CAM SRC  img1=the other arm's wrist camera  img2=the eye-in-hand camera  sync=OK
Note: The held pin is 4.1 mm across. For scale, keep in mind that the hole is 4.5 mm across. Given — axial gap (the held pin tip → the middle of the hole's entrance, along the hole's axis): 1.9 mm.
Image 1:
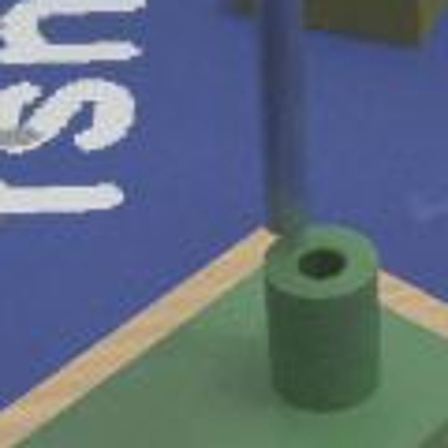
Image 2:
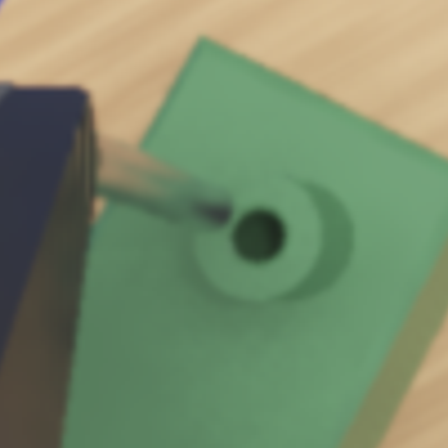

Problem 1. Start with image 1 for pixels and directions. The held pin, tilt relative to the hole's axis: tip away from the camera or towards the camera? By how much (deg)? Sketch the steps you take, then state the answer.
If it were straight, the held pin would be seen about 52° from end-on
It's seen about 56° from end-on
Its tail end leans 56 - 52 = 4° away from the camera, so its tip points towards the camera
So: 4° towards
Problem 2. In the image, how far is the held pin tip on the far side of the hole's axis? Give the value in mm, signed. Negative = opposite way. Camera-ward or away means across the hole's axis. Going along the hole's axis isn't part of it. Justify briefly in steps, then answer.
Image 1: tip at x=287, y=224, hole at x=320, y=260
Image 2: tip at x=208, y=207, hole at x=257, y=235
Let g be the gap along the axis, d the offset away from image 1's camera, and s the offset to the right in image 1
s ≈ -2.8 mm
In image 1 it looks 3.5 mm out along the axis: 0.78 g + 0.62 d + 0.01 s = 3.5
In image 2 it looks -1.8 mm across the axis (down is positive): -0.92 d - 0.4 s = -1.8
Solving: g = 2.0 mm, d = 3.2 mm
So: 3.2
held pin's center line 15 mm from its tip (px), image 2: x=154, y=187
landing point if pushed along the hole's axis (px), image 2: x=214, y=208
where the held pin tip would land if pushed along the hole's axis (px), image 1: x=288, y=240
